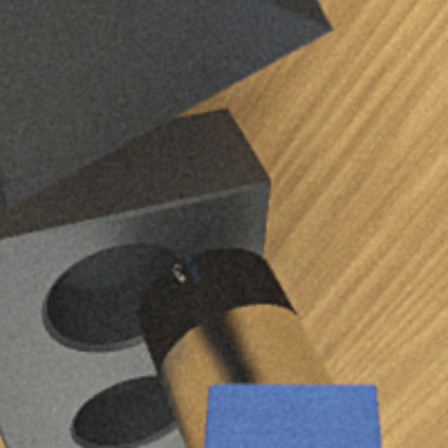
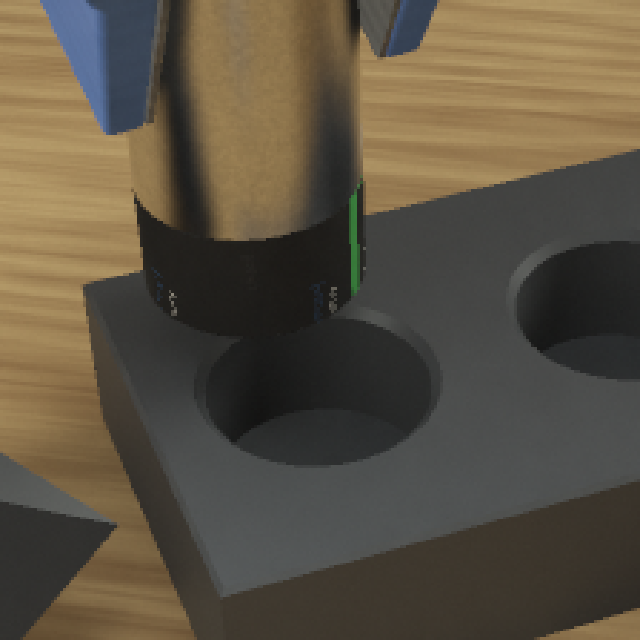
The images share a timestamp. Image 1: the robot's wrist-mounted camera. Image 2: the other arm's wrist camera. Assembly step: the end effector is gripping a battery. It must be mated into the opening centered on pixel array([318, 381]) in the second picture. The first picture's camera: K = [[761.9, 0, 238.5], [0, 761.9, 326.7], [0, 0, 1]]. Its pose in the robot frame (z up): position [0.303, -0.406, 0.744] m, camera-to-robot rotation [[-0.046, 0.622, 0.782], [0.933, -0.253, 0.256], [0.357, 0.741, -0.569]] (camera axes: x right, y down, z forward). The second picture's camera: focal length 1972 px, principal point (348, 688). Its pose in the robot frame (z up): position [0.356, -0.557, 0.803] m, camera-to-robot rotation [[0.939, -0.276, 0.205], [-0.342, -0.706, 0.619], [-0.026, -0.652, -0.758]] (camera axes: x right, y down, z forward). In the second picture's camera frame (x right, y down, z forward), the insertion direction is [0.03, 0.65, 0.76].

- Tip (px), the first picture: (206, 299)
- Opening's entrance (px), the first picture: (120, 301)
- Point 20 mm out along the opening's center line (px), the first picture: (153, 387)
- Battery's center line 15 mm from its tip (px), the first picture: (236, 363)
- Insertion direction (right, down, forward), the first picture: [-0.36, -0.74, 0.57]
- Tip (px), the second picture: (255, 269)
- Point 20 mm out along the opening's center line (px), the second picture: (311, 238)
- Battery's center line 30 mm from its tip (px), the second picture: (237, 38)
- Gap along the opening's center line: 6.6 mm
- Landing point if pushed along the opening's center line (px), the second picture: (258, 313)
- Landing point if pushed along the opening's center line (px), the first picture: (194, 274)

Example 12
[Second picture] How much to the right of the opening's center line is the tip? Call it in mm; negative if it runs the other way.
-6.5

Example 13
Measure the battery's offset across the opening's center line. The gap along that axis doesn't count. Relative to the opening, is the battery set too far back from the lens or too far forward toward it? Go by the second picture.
Too far back from the lens, 12.9 mm.

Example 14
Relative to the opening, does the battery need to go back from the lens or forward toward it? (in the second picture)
Forward toward the lens, 12.9 mm.
